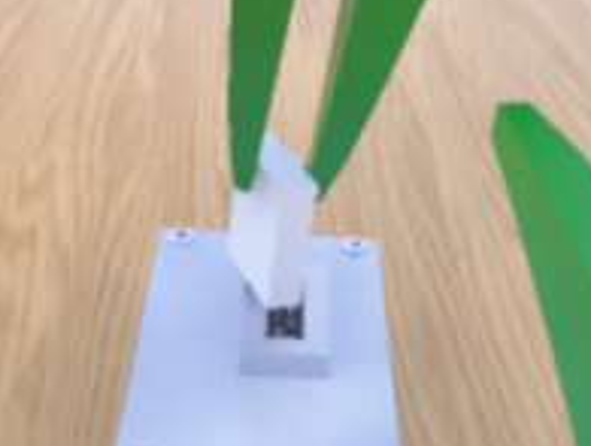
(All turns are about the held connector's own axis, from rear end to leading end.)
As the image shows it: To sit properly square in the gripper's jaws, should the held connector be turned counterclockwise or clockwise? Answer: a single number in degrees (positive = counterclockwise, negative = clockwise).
-21.7
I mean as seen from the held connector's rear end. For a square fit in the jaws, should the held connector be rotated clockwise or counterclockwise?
clockwise
